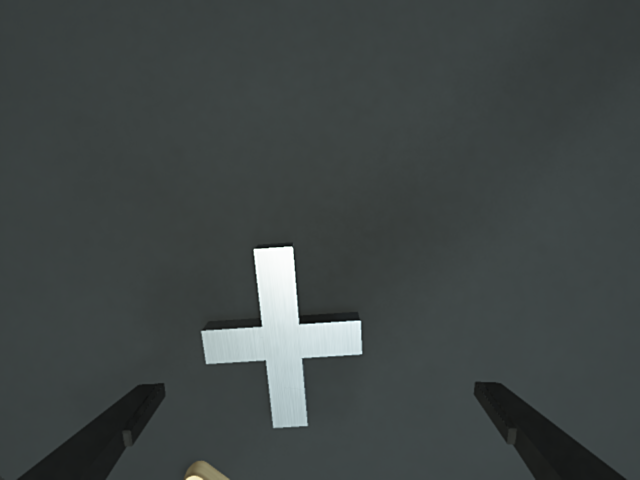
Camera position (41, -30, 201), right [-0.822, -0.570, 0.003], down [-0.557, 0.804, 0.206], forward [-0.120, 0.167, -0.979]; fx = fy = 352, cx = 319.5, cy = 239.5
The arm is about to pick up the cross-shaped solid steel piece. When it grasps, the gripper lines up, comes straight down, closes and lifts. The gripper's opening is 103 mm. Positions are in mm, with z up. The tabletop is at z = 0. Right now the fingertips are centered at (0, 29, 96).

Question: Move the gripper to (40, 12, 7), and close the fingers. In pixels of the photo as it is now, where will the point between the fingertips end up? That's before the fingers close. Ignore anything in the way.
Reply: (278, 230)

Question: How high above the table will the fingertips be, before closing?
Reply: 7 mm

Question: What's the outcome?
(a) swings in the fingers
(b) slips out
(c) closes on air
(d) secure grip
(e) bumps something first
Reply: c
